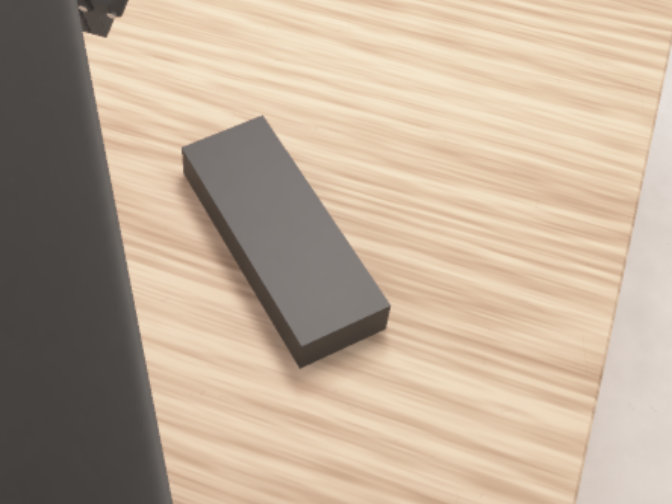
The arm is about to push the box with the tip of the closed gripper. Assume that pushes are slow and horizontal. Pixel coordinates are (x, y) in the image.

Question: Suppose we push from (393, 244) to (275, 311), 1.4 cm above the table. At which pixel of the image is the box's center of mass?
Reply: (280, 235)

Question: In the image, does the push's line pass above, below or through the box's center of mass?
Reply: Below it

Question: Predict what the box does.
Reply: It slides, and turns clockwise by about 40° (seen from above).
